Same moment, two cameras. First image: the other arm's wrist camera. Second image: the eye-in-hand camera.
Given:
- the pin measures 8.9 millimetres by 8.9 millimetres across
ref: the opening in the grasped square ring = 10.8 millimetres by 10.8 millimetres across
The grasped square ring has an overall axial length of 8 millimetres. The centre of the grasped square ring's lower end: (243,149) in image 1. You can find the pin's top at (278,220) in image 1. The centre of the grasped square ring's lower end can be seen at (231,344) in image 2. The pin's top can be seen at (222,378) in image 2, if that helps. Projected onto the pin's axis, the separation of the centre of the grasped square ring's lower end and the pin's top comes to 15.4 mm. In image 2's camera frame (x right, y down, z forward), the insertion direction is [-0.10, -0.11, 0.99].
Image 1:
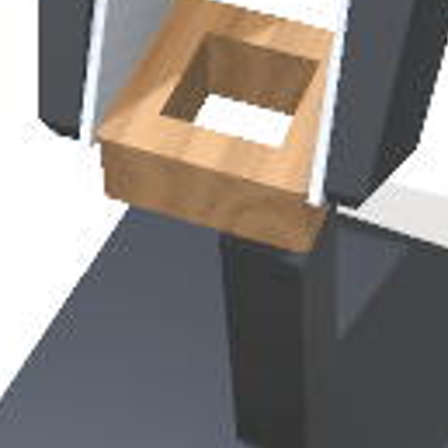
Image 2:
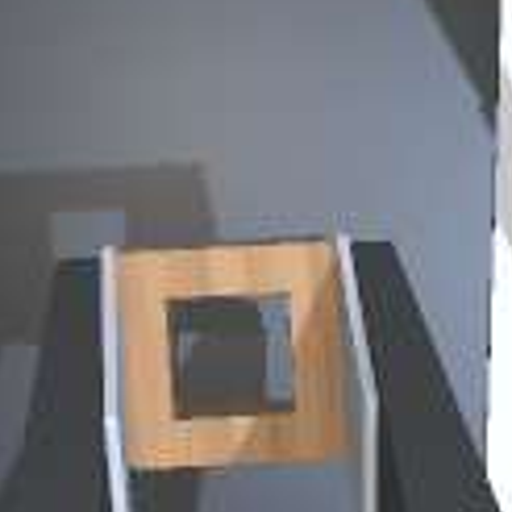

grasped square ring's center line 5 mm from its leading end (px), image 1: (242,111)
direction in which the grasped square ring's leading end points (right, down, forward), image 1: [-0.05, 0.68, 0.74]
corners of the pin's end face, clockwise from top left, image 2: (178,333), (267,334), (265,422), (176,421)
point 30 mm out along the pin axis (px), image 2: (225,424)
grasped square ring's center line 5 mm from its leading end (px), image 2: (231,351)
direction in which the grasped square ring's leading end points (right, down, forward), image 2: [-0.07, -0.13, 0.99]
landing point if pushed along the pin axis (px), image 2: (229,326)
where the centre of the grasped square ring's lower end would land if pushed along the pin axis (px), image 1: (250,256)

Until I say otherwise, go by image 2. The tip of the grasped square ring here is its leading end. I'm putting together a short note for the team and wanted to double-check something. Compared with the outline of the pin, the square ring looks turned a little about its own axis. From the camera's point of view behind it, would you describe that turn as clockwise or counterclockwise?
Counterclockwise

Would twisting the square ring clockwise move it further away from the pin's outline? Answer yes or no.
No

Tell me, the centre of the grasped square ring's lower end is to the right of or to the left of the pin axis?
right

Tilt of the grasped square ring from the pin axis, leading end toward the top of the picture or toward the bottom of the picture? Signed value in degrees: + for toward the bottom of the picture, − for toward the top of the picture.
-1

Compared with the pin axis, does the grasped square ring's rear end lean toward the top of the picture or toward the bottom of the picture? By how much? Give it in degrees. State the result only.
1 degree down

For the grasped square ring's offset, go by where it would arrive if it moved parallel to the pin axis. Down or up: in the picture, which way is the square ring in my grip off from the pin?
up

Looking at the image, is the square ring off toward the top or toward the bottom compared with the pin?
It's off toward the top of the image.
